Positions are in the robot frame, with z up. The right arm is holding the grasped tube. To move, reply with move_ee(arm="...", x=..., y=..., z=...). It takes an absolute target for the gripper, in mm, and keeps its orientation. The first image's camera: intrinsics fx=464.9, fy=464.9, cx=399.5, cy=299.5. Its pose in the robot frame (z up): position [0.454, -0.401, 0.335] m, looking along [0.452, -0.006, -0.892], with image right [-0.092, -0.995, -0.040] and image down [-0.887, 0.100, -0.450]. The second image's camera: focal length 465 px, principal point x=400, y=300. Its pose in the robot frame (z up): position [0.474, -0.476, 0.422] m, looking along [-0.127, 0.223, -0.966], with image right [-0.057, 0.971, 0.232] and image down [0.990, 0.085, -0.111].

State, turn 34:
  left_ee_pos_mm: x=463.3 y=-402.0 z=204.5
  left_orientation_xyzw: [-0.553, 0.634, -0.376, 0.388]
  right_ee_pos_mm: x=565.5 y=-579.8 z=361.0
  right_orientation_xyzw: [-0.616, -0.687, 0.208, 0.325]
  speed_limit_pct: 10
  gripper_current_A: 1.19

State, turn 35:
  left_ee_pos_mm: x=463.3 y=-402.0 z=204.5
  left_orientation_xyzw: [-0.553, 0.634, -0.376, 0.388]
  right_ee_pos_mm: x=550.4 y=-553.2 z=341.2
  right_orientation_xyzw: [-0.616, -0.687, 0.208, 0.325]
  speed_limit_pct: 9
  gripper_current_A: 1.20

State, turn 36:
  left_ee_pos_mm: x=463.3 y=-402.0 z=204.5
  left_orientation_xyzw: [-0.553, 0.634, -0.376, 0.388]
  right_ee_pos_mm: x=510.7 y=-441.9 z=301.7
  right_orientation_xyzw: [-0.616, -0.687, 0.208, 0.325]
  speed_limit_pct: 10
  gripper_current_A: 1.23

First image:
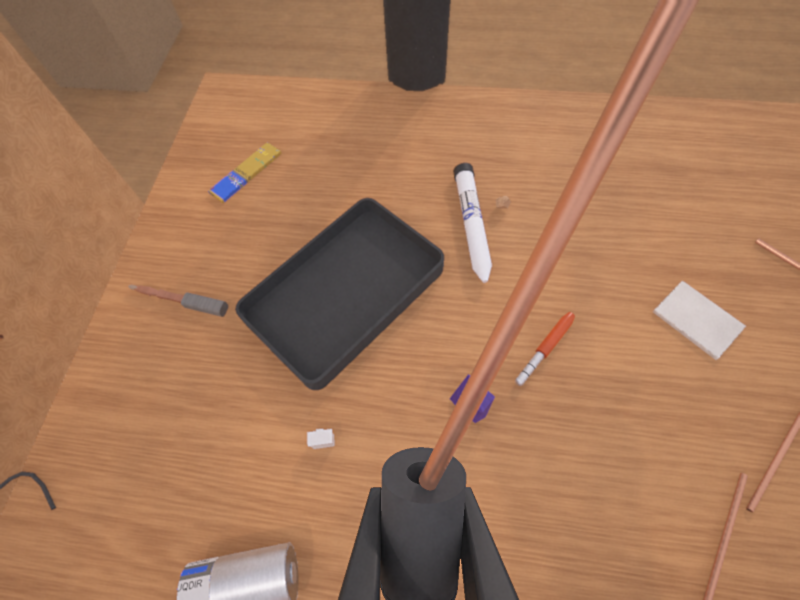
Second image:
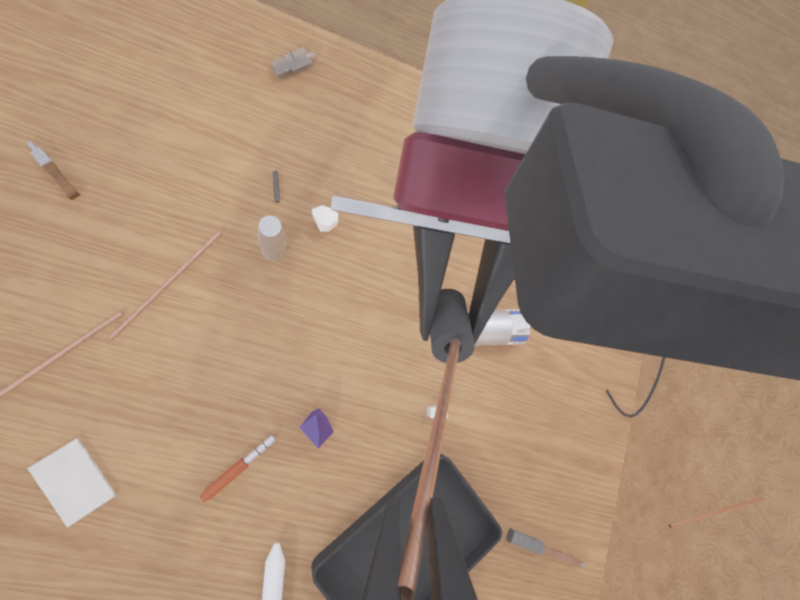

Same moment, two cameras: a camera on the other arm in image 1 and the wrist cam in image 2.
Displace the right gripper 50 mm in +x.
move_ee(arm="right", x=560.7, y=-441.9, z=301.7)

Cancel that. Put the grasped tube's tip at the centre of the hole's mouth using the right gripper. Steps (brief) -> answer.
Now at x=510.7 y=-441.9 z=301.7
Move by x=2.5 y=0.6 z=-4.7
x: 510.7 + 2.5 = 513.2
y: -441.9 + 0.6 = -441.3
z: 301.7 - 4.7 = 297.0
So: move_ee(arm="right", x=513.2, y=-441.3, z=297.0)

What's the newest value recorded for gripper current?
1.23 A
